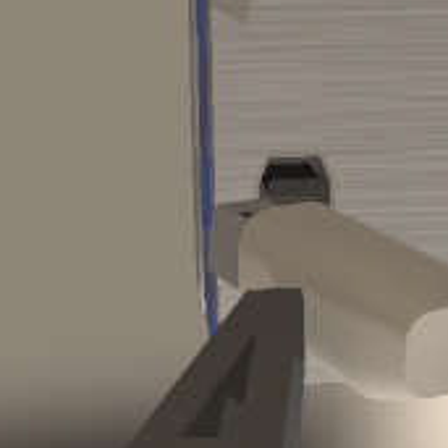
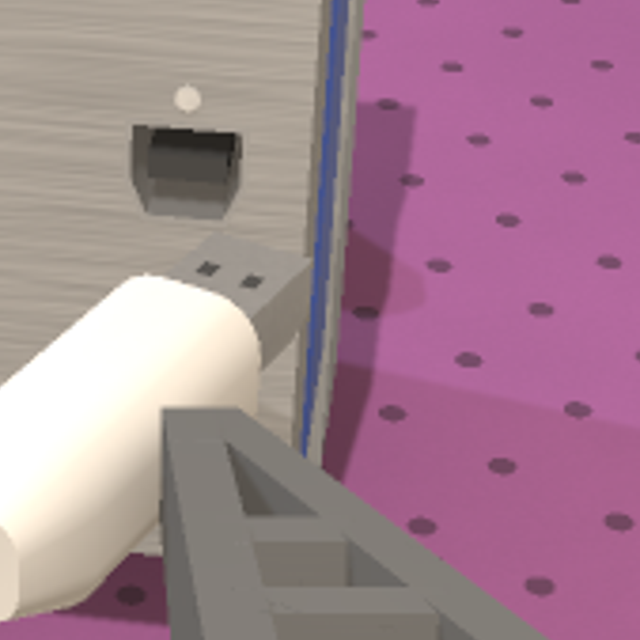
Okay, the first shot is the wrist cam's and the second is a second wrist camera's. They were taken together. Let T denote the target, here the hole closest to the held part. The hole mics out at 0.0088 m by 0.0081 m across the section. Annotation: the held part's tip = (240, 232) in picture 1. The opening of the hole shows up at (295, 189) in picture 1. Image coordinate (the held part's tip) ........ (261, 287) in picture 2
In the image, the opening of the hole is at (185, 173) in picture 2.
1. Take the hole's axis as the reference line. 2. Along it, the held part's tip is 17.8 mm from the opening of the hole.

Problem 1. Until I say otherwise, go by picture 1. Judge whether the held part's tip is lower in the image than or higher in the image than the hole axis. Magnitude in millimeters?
1.0 mm lower

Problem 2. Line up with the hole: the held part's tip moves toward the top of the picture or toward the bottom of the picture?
Up

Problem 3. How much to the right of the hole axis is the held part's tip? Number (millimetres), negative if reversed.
-7.9

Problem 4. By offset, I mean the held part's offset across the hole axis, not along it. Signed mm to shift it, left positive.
-7.9 mm

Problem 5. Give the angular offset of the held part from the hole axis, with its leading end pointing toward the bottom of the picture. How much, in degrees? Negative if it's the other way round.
-3

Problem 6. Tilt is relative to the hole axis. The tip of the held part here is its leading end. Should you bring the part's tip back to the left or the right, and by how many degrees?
The right, 21°

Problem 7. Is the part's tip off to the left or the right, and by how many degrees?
The left, 21°
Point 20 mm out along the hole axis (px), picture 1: (314, 224)
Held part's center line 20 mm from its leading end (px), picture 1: (325, 282)
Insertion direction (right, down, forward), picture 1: [-0.17, -0.32, 0.93]
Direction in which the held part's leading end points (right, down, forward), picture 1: [-0.51, -0.32, 0.80]
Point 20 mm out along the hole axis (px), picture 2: (151, 305)
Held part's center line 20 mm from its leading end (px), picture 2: (131, 408)
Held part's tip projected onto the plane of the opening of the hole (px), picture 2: (285, 170)
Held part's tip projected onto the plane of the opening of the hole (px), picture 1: (231, 200)

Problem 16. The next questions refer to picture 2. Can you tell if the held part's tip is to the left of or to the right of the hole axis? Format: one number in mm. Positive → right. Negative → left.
+7.6

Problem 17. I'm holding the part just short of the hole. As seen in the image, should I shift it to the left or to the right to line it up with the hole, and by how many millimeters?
To the left, 7.6 mm
